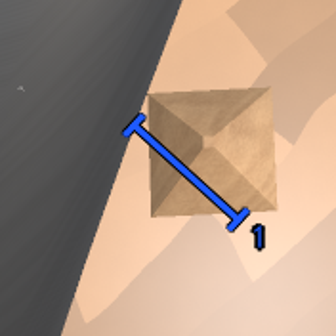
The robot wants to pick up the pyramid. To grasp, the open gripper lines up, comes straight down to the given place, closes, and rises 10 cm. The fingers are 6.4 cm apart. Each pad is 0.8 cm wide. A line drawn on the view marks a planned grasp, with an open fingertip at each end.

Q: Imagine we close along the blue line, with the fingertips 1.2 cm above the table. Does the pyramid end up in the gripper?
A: No
